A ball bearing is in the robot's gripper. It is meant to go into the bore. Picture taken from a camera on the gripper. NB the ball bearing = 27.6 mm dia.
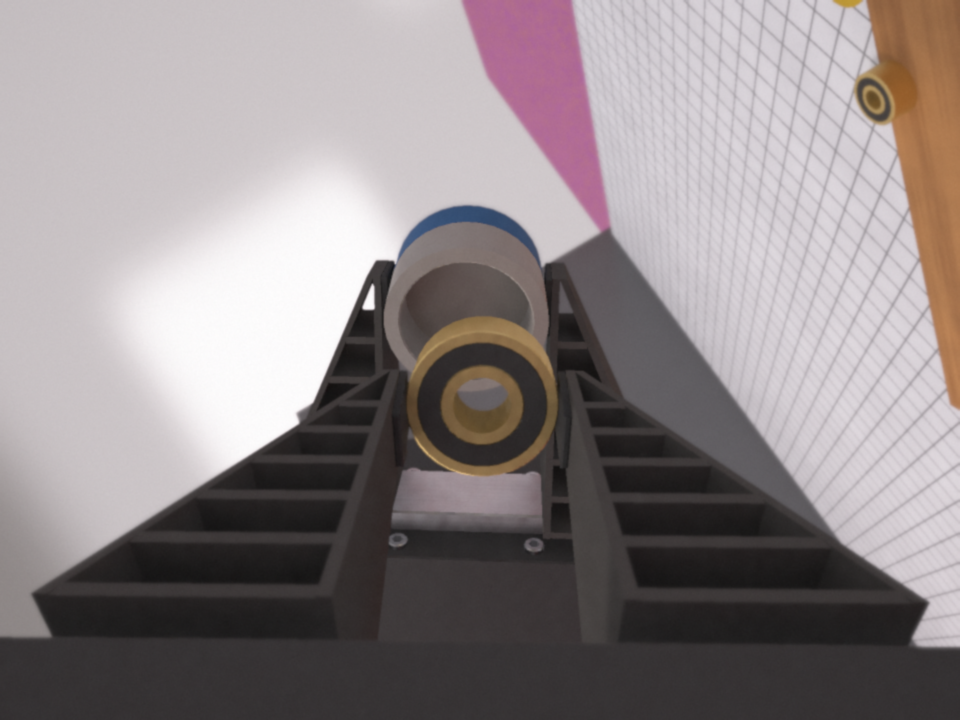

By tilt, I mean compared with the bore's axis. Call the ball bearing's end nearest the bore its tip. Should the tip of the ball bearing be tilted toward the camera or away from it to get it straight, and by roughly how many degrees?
Toward the camera, 17°
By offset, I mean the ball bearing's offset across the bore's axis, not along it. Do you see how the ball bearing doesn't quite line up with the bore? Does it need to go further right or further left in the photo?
It needs to go further left.
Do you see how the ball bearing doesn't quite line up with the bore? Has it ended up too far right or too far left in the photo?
It's ended up too far right.
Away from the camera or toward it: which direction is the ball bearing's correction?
Toward the camera.
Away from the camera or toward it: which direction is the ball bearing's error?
Away from the camera.
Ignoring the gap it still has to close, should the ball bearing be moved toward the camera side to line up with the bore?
Yes
